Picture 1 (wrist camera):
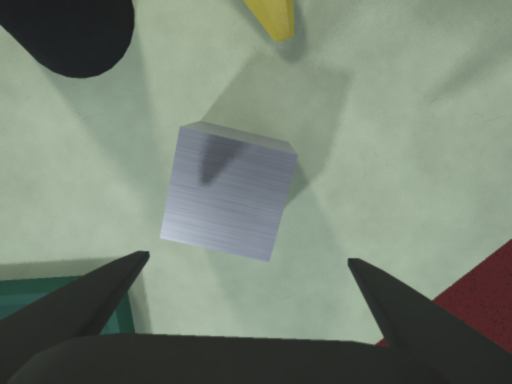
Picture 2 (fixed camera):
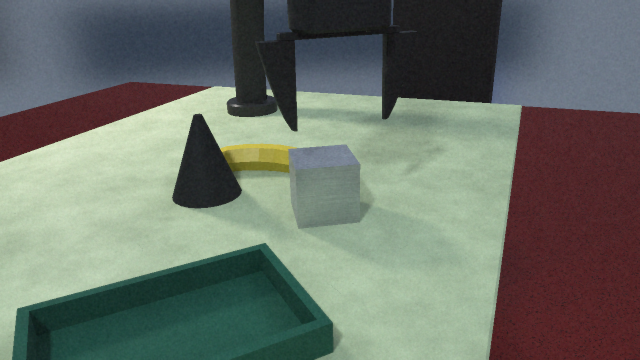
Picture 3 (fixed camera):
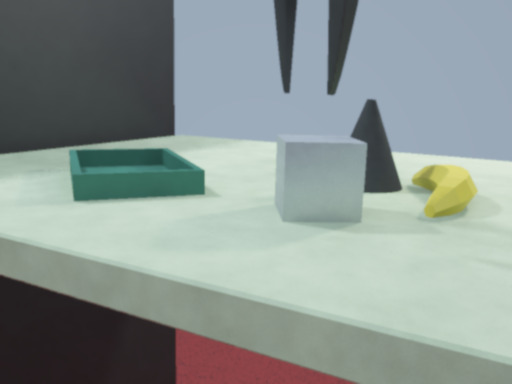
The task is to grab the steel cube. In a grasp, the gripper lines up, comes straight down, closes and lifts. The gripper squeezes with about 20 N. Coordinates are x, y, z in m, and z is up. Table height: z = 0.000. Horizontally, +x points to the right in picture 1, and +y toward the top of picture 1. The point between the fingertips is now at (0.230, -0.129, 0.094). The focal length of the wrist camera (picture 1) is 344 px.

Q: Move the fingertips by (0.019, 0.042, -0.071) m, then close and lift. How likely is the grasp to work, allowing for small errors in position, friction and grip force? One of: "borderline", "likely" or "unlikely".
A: unlikely
